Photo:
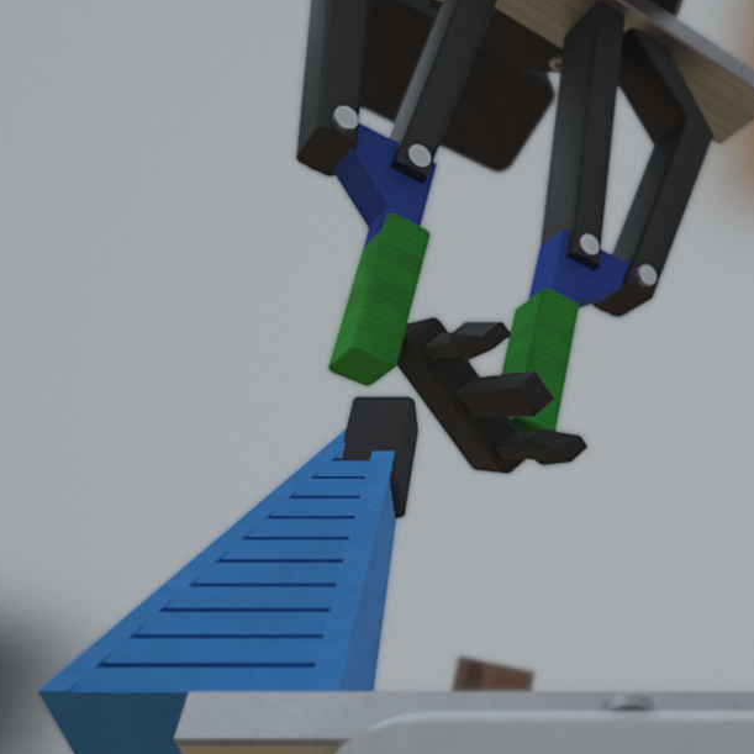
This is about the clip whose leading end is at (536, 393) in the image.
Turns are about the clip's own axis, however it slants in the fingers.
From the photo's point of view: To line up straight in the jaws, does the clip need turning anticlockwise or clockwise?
Anticlockwise

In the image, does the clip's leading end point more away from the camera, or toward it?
Toward

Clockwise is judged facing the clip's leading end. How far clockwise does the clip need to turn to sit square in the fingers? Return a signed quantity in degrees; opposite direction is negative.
-32

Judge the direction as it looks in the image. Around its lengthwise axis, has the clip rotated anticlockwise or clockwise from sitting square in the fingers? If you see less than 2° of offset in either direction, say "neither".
Clockwise

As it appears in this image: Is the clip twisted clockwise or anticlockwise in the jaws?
Clockwise
